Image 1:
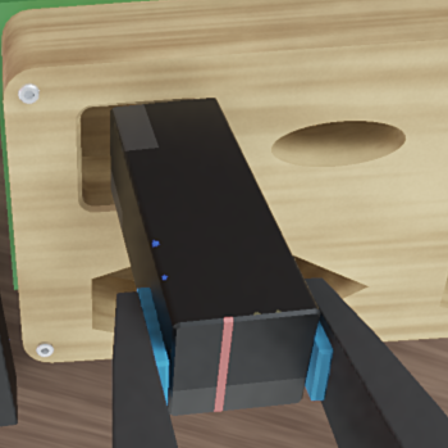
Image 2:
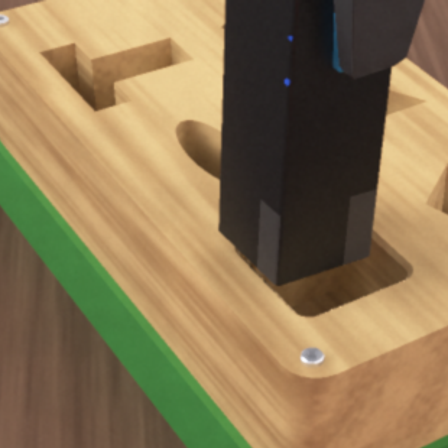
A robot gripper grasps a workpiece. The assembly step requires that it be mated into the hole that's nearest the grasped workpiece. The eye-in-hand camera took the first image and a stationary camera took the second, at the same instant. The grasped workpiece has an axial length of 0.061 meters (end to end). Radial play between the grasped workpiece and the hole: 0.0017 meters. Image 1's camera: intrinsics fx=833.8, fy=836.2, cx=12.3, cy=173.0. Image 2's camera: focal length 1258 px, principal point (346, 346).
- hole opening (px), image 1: (140, 157)
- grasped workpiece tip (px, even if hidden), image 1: (161, 144)
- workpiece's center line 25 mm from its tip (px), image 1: (188, 220)
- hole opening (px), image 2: (323, 258)
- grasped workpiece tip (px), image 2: (293, 244)
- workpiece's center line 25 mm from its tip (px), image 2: (301, 133)
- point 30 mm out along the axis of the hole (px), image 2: (328, 131)
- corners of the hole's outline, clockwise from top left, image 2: (234, 244), (341, 205), (413, 272), (303, 317)
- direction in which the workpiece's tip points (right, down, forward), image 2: [-0.09, 0.78, 0.62]
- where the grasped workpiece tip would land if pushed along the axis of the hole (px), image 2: (293, 254)
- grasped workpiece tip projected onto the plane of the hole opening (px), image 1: (159, 138)
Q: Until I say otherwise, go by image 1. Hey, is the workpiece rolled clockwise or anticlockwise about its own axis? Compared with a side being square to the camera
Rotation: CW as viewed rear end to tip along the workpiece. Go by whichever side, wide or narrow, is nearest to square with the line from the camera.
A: clockwise
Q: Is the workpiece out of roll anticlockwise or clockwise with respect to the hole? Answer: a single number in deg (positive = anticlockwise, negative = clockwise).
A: 1
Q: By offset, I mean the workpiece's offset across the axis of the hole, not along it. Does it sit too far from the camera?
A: No.
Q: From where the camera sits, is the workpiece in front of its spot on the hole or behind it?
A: in front
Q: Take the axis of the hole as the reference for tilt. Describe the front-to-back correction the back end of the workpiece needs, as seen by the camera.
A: Leaning toward the camera
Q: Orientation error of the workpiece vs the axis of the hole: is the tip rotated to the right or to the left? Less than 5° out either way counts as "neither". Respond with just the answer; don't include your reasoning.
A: neither
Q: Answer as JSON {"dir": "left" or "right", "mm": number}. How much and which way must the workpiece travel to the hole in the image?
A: {"dir": "left", "mm": 5.2}
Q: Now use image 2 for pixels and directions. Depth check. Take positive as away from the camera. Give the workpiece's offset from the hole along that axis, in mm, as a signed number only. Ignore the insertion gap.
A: +1.0
